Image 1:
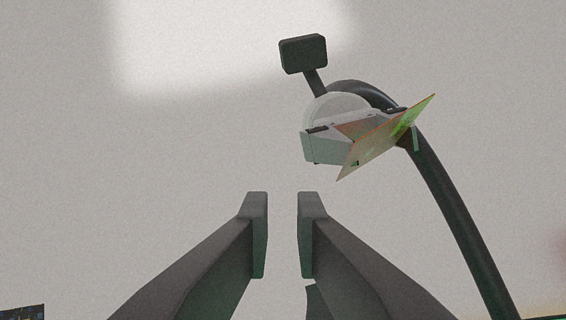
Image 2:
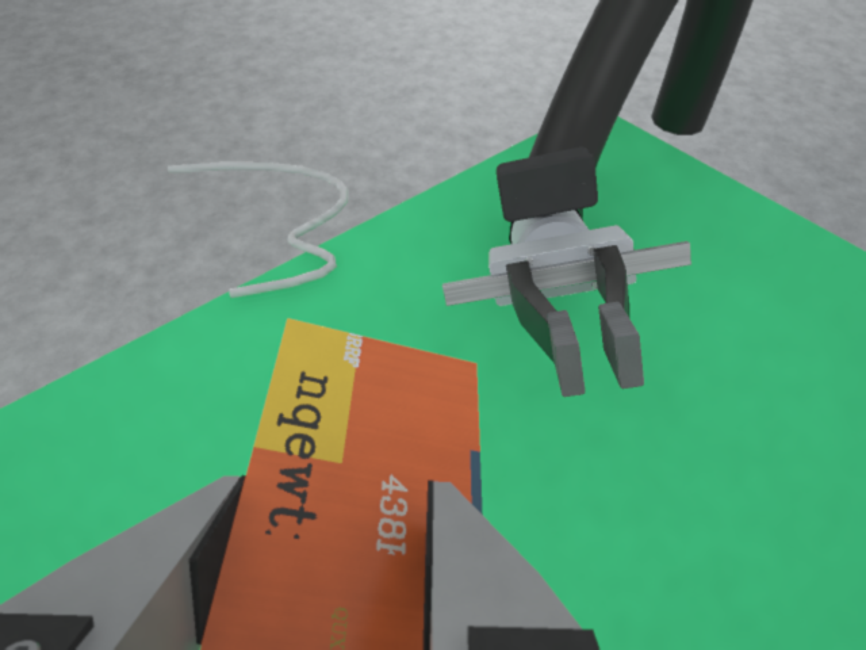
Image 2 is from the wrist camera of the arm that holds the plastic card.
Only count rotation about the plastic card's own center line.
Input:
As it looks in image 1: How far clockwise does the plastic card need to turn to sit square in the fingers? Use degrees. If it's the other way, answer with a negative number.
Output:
+18

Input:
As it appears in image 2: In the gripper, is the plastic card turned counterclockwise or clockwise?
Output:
Clockwise
